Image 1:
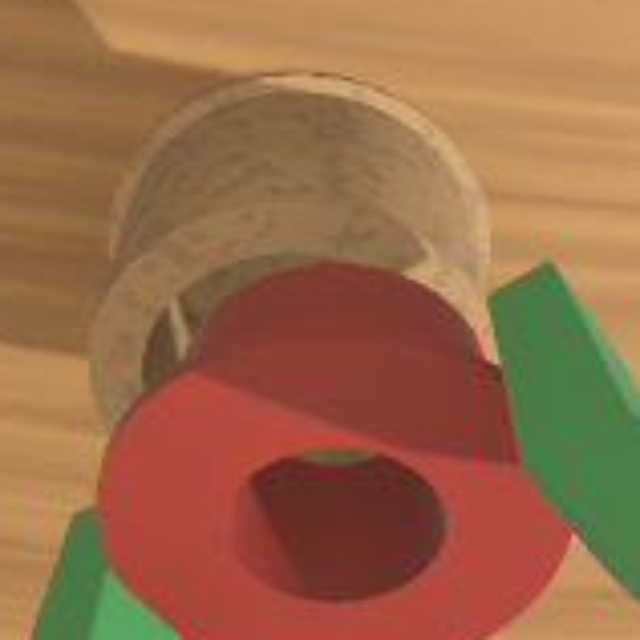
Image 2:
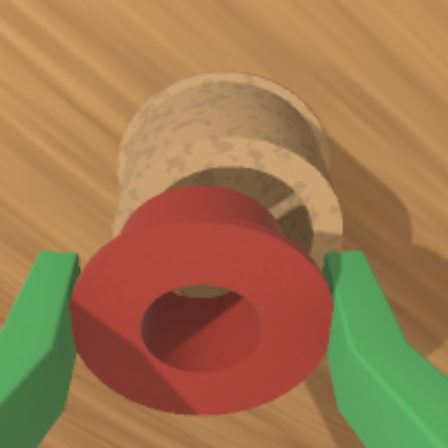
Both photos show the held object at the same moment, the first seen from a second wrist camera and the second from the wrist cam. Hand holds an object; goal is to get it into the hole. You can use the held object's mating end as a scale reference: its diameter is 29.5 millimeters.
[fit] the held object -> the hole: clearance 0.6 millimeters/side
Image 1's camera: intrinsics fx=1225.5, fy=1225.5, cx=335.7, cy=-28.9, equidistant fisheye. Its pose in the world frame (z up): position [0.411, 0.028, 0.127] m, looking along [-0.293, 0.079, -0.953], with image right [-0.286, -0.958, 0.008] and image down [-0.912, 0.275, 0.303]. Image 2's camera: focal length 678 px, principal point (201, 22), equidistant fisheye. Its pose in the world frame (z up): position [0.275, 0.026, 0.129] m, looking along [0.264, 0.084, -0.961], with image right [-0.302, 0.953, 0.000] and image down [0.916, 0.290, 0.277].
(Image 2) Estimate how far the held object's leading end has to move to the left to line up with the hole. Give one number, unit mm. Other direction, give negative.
-5
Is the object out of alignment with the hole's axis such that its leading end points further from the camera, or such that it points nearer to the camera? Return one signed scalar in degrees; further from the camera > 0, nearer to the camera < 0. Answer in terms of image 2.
0
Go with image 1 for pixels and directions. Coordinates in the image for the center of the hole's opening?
(294, 382)
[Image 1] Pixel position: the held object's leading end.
(334, 393)
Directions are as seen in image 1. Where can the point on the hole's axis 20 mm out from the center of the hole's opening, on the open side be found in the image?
(289, 517)
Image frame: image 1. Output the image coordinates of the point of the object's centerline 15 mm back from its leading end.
(335, 497)
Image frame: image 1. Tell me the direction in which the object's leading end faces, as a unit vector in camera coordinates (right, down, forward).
[-0.01, -0.30, 0.95]
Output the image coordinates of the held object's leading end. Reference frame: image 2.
(201, 258)
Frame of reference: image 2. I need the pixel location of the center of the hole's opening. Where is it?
(228, 240)
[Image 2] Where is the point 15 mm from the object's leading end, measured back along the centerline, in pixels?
(201, 313)
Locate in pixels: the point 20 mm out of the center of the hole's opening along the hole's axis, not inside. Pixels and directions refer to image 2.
(232, 312)
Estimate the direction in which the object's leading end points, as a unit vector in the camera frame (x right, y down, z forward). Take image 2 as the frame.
[0.00, -0.28, 0.96]
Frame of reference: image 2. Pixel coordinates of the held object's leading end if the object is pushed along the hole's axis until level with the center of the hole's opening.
(201, 240)
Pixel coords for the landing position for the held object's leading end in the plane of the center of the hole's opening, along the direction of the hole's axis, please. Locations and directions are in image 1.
(333, 360)
